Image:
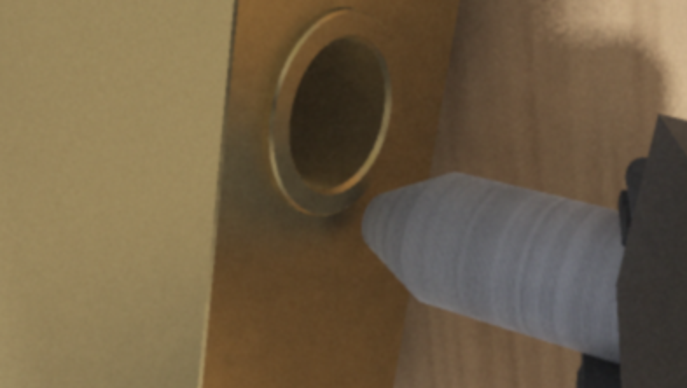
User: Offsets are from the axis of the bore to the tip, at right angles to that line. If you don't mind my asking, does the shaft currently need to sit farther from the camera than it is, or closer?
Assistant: closer
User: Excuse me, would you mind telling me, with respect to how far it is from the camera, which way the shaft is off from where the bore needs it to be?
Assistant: Too far from the camera
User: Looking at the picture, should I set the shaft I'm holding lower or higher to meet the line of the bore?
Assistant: higher
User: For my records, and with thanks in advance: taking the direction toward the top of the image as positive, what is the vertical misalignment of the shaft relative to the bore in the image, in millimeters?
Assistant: -14.8 mm
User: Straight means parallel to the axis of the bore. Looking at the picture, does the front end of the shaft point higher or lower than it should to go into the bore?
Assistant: lower
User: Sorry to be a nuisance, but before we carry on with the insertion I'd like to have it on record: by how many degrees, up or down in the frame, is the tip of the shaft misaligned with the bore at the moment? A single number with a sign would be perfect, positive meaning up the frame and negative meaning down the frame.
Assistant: -3°
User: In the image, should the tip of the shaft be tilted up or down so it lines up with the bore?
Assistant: up
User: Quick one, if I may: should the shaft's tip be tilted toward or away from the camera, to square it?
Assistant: Toward
